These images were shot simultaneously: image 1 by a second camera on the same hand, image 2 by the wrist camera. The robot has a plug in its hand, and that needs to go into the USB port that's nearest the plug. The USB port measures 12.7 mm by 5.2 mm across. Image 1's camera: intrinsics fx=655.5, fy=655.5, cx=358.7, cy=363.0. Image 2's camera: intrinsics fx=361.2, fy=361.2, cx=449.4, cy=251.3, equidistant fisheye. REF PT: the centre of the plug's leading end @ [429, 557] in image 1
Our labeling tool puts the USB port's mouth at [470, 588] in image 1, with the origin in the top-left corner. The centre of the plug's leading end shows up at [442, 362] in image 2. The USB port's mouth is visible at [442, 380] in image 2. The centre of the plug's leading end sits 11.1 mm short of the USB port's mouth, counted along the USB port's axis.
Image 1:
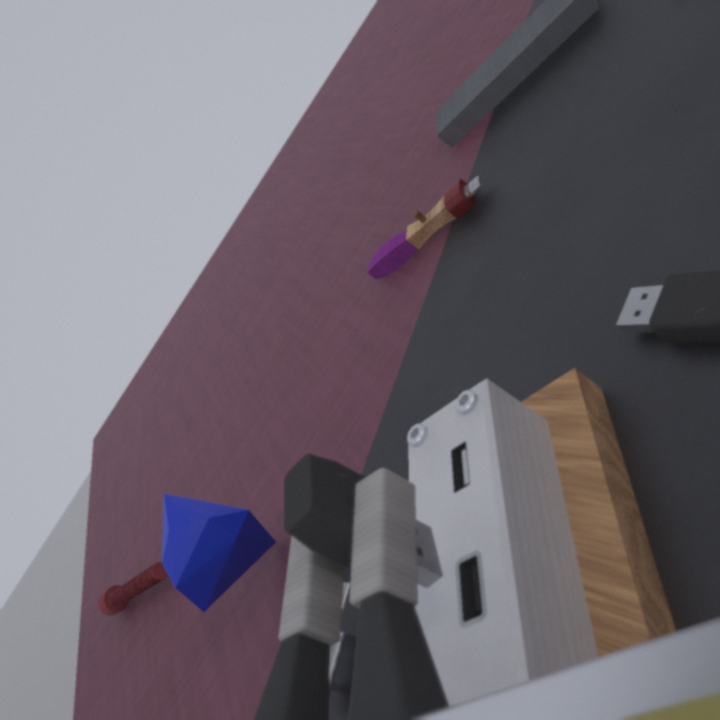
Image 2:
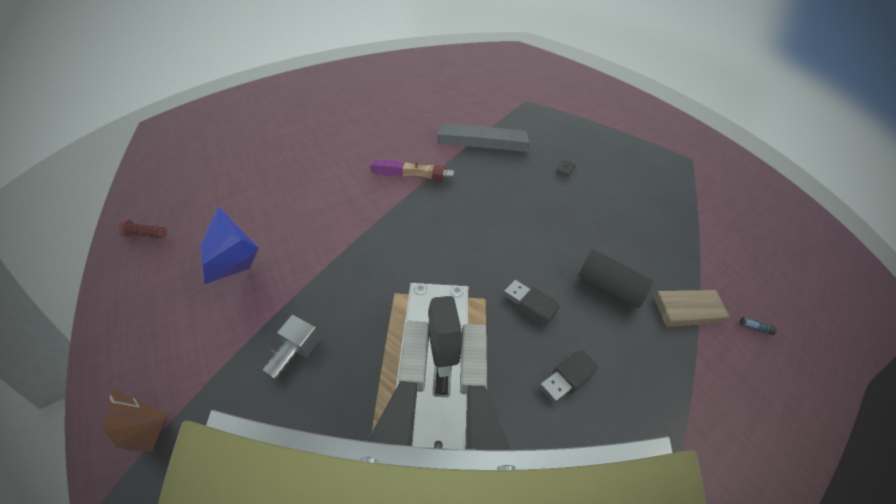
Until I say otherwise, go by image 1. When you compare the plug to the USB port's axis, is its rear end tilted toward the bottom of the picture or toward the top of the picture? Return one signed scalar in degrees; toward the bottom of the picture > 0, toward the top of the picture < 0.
0
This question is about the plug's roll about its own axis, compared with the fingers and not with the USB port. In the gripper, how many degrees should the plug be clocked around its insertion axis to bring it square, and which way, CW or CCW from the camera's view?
12° CW
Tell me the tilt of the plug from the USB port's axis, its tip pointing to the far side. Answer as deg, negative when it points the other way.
0
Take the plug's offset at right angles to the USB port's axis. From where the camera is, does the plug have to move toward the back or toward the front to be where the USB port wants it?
front
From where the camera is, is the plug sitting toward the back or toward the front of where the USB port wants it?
back
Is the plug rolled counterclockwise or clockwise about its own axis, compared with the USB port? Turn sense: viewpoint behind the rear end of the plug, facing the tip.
counterclockwise
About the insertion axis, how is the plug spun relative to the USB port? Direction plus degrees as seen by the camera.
CCW 12°
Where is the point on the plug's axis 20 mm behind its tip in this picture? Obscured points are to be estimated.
[351, 517]
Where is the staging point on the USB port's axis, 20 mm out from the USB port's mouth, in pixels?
[396, 551]
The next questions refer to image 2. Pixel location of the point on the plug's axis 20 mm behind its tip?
[444, 335]
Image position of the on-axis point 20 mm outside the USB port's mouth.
[443, 357]
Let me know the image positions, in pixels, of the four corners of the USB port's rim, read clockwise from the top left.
[436, 366], [449, 367], [447, 395], [434, 394]
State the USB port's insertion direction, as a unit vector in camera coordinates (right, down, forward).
[-0.04, 0.71, 0.70]
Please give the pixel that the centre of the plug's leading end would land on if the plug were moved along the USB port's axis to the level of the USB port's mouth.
[442, 375]
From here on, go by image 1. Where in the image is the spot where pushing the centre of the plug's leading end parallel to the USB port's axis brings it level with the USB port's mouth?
[468, 576]
